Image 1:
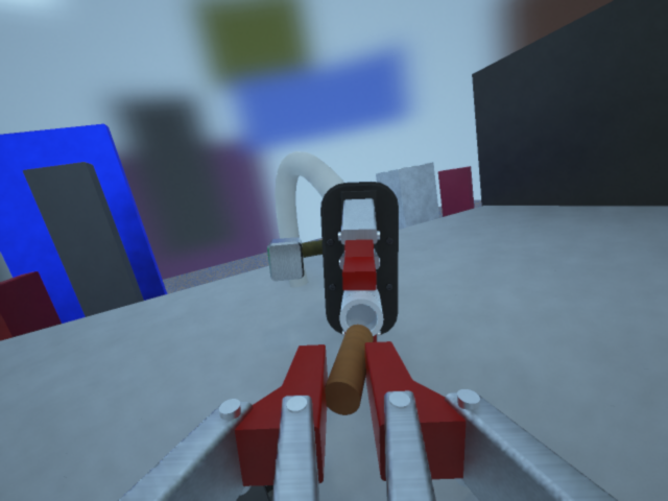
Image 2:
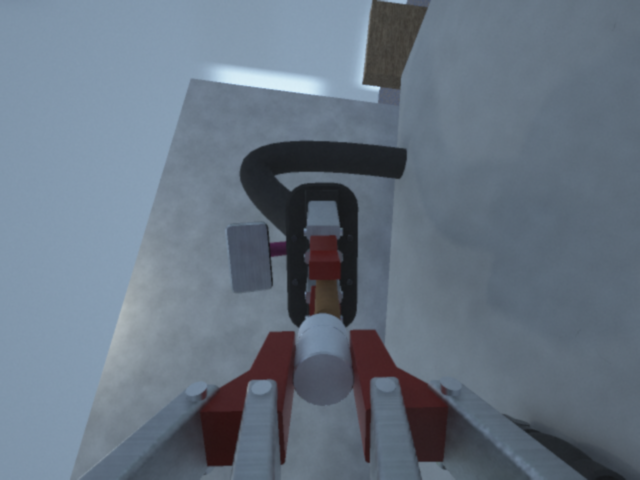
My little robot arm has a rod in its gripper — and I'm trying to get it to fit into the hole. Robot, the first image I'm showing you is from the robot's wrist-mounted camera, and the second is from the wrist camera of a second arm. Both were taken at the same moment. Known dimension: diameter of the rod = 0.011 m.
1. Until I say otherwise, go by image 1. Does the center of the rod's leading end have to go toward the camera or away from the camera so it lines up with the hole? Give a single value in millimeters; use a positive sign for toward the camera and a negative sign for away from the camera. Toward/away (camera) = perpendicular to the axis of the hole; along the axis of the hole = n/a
2.3
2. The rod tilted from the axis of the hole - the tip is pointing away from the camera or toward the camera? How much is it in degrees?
1.0° toward
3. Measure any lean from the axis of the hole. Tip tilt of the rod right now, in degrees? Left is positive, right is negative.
-8.3°
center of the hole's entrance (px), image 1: (361, 319)
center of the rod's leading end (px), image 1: (359, 337)
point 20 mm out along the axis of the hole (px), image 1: (361, 344)
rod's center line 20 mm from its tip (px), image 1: (349, 368)
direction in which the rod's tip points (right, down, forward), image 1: [0.23, -0.23, 0.94]
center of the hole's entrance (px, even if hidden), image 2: (322, 335)
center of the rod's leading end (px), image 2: (327, 319)
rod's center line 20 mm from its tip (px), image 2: (326, 294)
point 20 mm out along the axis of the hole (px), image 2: (321, 311)
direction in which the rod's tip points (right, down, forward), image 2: [-0.01, 0.35, -0.94]
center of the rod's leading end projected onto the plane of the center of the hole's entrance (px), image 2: (328, 333)
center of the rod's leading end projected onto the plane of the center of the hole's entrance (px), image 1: (359, 324)
